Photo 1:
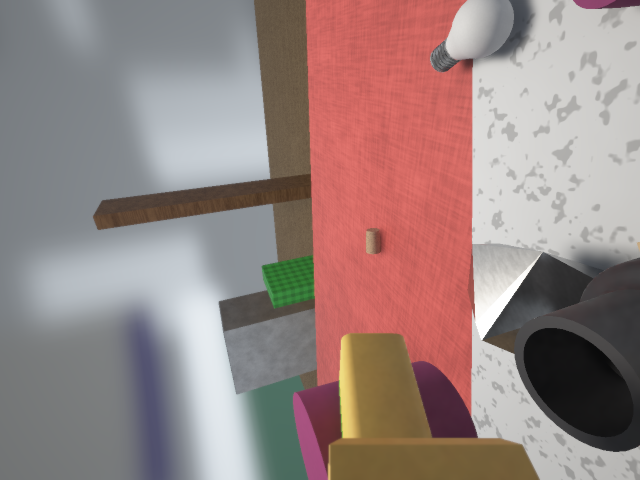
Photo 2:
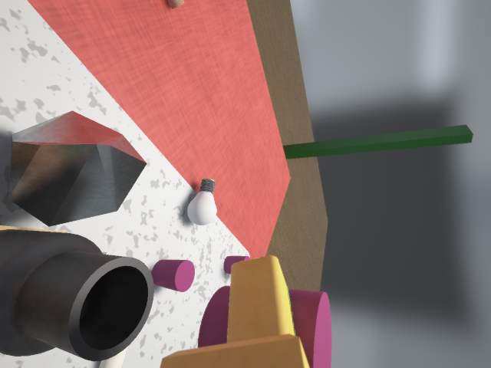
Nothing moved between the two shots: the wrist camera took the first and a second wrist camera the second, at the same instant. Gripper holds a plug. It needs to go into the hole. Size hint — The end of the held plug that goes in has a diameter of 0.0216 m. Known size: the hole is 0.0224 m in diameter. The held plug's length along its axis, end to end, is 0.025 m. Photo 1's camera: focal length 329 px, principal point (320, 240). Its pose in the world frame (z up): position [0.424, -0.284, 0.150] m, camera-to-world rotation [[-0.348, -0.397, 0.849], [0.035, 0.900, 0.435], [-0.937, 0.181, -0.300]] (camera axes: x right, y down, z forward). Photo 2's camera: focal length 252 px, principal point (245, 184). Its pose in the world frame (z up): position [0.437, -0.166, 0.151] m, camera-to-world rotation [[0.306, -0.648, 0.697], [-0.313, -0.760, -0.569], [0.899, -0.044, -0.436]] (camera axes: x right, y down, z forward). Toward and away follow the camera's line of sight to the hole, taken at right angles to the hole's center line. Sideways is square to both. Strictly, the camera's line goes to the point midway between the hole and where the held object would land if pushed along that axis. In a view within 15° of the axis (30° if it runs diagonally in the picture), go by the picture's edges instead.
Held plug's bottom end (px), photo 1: (439, 414)
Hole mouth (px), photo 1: (570, 379)
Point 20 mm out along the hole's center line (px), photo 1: (498, 410)
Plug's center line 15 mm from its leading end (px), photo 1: (367, 444)
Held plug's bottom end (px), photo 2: (221, 327)
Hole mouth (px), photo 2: (118, 305)
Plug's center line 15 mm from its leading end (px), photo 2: (278, 340)
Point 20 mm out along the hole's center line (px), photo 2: (170, 318)
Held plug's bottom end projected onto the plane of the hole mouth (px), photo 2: (128, 305)
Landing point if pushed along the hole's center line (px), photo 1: (566, 362)
